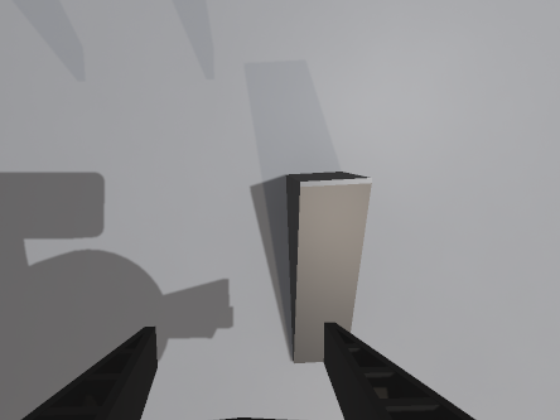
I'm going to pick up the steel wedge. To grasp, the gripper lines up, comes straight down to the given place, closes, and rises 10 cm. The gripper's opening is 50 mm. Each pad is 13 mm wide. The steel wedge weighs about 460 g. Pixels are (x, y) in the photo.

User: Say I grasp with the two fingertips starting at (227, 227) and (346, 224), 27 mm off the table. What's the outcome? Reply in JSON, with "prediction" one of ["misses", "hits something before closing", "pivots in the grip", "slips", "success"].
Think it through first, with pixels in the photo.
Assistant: Way in: a finger hits the steel wedge at (352, 213).
Answer: {"prediction": "hits something before closing"}
